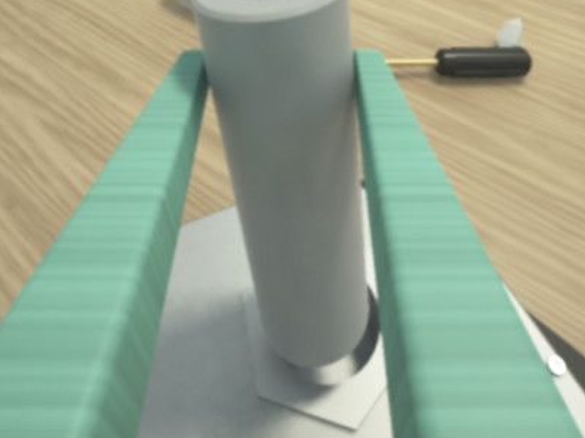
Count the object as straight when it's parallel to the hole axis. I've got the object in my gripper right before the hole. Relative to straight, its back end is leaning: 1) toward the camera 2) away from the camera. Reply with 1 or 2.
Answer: 2
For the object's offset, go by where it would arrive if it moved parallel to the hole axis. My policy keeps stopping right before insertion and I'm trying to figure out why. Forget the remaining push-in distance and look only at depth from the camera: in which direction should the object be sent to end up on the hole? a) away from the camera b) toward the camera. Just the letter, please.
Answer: a
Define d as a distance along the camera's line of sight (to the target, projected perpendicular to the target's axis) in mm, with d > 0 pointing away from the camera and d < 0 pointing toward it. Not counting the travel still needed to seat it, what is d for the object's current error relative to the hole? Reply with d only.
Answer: -2.7
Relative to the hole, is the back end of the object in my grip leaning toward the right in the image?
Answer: No
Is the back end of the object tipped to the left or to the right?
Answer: left
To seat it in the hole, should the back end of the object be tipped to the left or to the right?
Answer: right
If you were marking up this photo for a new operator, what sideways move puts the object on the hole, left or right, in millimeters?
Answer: Right, 3.5 mm
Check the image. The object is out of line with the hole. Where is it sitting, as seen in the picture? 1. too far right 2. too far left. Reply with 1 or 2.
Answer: 2
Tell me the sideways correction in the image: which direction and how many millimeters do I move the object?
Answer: Right, 3.5 mm
